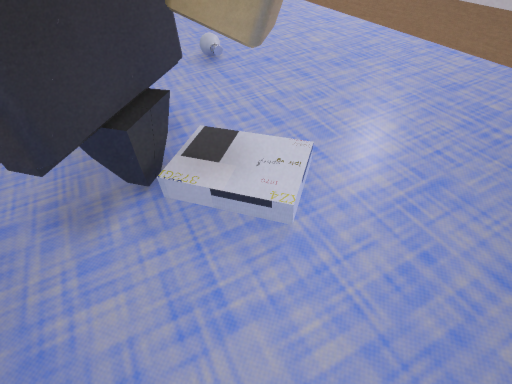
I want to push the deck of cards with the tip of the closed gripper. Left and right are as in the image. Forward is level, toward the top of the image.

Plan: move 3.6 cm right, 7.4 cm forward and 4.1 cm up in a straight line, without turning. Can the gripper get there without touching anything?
Yes.
